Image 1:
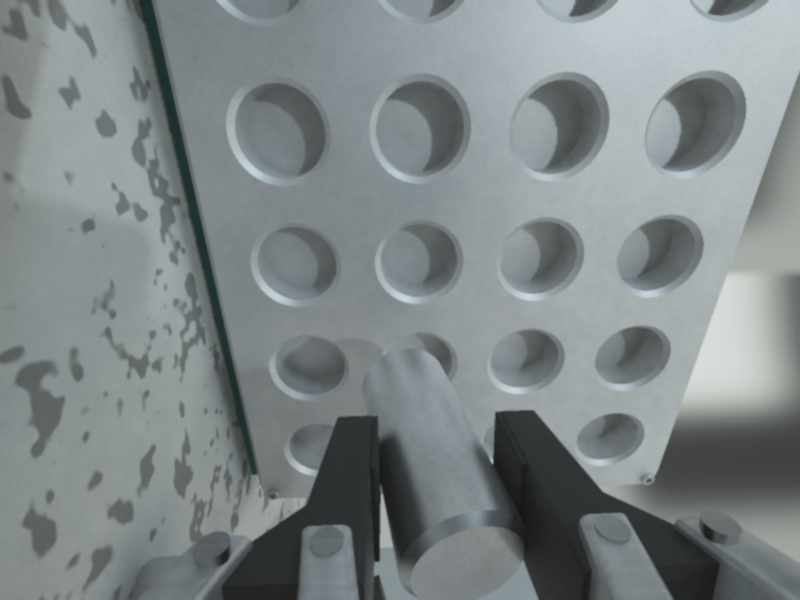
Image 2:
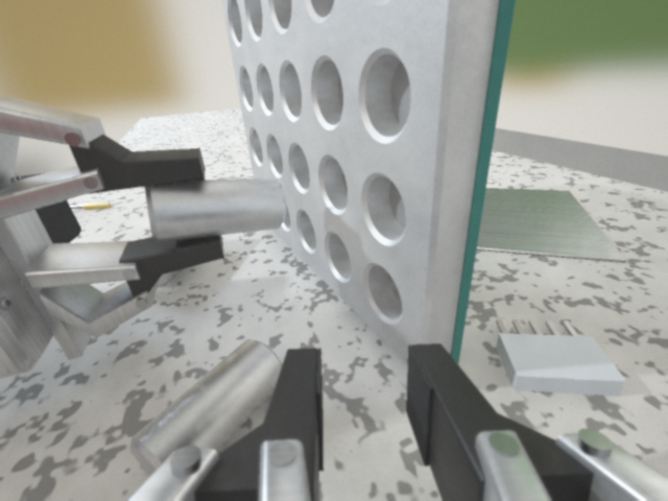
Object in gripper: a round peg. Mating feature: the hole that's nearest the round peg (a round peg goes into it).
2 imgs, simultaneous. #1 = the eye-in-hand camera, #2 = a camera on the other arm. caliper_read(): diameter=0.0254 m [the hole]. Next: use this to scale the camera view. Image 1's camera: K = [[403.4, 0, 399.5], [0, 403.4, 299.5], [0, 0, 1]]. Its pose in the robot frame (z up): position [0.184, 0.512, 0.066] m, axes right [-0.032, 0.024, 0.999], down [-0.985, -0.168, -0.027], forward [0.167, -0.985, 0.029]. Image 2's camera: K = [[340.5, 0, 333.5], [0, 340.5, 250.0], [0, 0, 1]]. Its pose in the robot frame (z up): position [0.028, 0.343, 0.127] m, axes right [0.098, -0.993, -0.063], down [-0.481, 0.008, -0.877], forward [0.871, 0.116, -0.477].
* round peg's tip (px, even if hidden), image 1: (402, 380)
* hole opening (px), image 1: (418, 366)
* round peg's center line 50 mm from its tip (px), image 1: (457, 537)
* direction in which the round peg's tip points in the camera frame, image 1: [-0.20, -0.41, 0.89]
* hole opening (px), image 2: (332, 185)
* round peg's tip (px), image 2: (277, 203)
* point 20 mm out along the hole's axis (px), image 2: (293, 194)
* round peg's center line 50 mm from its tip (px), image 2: (163, 211)
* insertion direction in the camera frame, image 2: [0.87, -0.28, 0.40]
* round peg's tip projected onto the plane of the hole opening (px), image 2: (322, 192)
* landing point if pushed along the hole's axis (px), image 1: (399, 339)

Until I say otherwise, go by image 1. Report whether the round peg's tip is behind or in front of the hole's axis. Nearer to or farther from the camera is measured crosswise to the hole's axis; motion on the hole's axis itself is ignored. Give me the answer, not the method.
in front

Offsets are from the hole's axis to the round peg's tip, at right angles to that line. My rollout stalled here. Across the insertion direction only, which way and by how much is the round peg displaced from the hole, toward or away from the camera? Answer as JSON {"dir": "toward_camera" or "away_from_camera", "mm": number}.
{"dir": "toward_camera", "mm": 12}

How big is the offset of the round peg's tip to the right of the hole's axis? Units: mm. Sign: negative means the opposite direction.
-6

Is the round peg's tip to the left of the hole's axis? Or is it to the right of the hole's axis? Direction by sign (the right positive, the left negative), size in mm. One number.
-6

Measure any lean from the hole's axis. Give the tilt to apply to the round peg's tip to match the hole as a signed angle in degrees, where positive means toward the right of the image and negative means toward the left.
+9.5°

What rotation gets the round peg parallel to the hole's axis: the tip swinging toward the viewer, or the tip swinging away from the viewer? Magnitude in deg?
away, 1.0°
